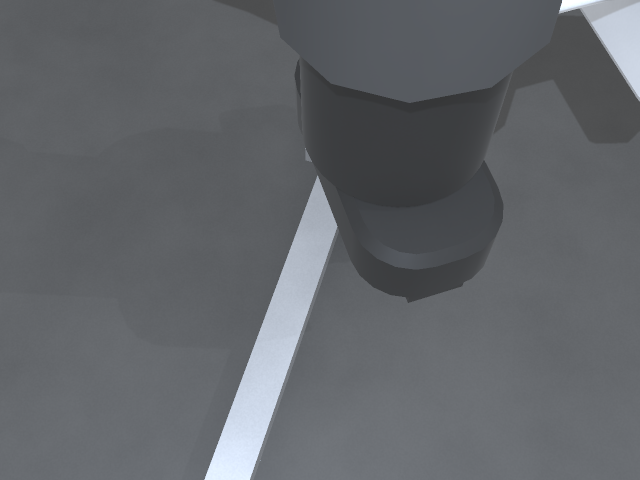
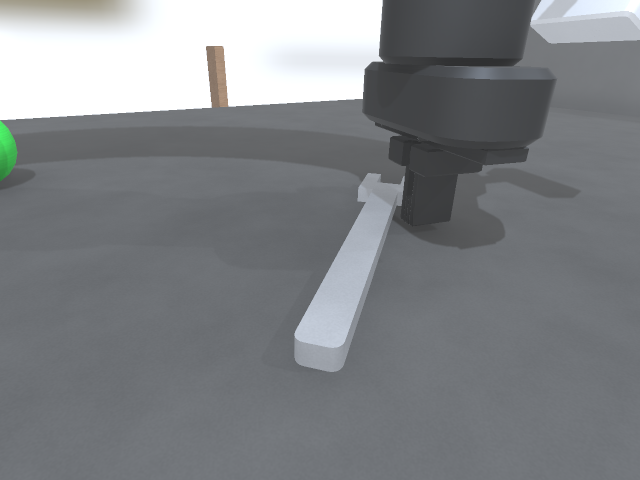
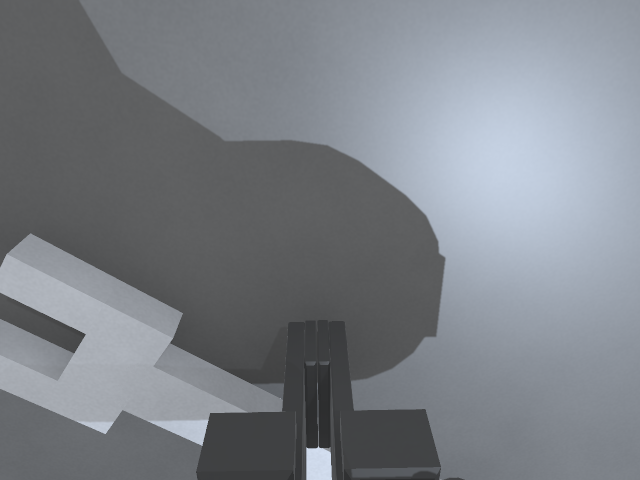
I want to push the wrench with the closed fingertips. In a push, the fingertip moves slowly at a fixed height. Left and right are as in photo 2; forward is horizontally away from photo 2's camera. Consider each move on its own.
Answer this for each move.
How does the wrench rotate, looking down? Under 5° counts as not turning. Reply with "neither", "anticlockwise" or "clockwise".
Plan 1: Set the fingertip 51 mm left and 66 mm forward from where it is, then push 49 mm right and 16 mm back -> clockwise
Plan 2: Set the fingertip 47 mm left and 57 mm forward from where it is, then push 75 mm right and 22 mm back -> clockwise
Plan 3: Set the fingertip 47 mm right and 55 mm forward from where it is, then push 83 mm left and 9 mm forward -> anticlockwise
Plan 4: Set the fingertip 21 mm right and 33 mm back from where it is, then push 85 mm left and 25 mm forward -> clockwise
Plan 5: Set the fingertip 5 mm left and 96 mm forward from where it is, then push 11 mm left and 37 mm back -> neither
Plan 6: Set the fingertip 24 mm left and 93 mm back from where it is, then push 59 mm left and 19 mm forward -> clockwise
